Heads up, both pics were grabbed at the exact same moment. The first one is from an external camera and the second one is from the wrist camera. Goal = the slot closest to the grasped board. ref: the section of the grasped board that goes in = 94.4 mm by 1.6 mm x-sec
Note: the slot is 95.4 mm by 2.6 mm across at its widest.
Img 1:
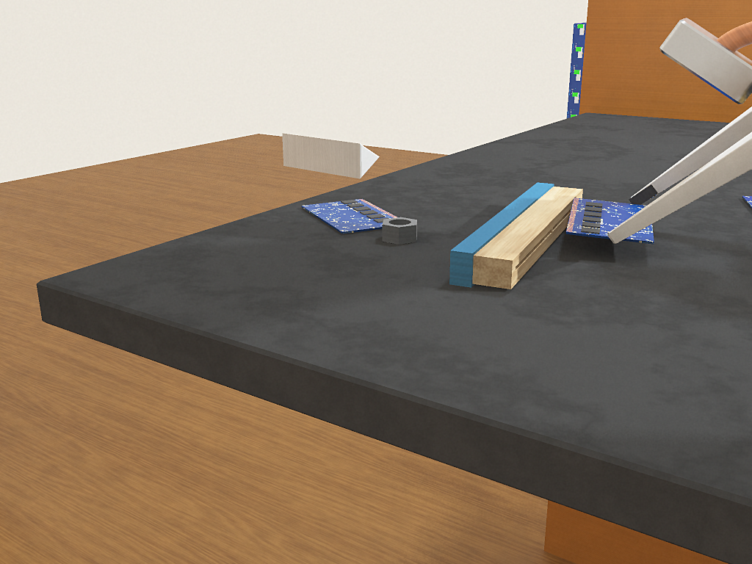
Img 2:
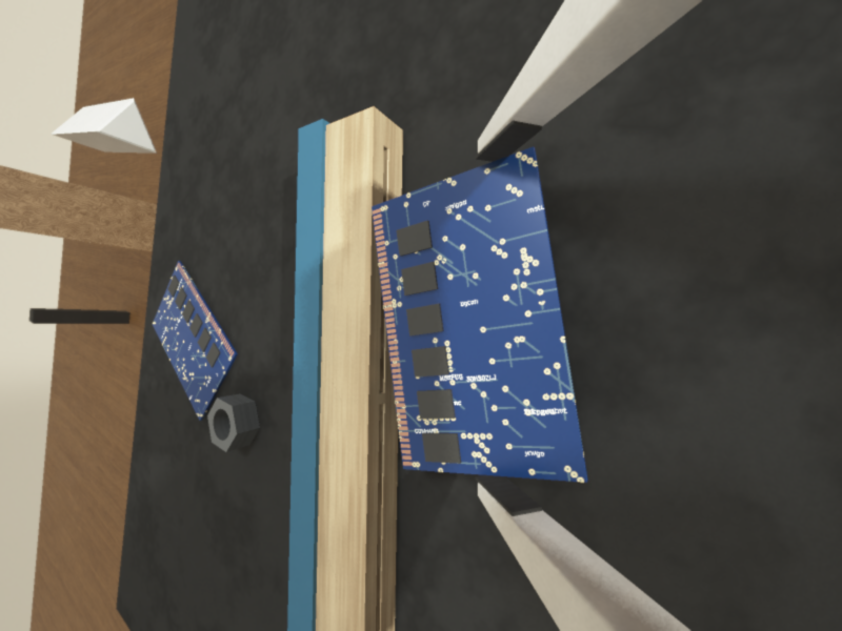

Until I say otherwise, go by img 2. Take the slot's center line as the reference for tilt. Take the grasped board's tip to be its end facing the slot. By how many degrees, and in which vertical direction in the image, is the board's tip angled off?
8° down

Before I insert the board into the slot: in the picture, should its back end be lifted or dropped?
Dropped

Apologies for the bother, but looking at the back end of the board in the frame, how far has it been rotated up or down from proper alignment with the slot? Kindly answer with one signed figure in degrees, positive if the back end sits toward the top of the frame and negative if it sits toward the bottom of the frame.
+8°

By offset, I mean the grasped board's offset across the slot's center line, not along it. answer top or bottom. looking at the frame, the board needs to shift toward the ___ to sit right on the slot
top

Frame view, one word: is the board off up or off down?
down

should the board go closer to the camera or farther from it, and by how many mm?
farther from the camera, 8.5 mm

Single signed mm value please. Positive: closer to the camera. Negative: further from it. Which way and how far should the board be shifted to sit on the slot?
-8.5

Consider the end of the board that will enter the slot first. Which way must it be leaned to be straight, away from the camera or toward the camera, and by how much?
Away from the camera, 3°
